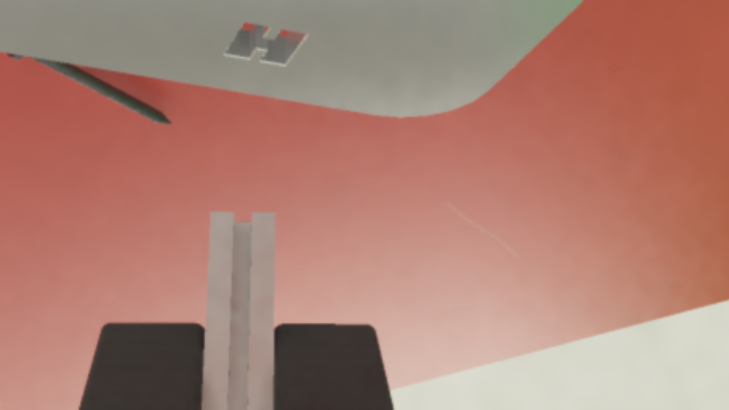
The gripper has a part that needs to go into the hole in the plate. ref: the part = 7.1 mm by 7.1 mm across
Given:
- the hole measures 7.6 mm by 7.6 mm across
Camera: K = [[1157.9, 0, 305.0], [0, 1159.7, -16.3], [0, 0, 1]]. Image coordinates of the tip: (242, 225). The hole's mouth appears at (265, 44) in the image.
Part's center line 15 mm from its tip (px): (238, 358)
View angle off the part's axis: 65.7 degrees
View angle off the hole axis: 59.3 degrees
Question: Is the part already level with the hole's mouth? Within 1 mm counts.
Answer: No
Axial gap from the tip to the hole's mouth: 19.4 mm
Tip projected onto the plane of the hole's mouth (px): (245, 73)
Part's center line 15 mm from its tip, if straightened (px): (239, 360)
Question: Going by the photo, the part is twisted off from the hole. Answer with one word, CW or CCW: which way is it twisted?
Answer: CCW
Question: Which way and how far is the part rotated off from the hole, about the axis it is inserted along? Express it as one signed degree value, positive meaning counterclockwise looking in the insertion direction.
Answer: +17.5°
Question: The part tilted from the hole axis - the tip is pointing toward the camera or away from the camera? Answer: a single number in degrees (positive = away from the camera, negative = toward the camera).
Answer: 2.4
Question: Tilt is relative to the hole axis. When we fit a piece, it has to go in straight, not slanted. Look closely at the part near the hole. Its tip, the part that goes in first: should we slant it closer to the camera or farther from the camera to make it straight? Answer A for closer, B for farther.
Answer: A
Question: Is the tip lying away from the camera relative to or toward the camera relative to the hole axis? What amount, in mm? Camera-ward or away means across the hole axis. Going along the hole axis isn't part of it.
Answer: Away, 6.8 mm
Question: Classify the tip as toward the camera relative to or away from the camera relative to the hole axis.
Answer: Away
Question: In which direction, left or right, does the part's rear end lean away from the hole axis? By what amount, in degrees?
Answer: Left, 0.3 degrees
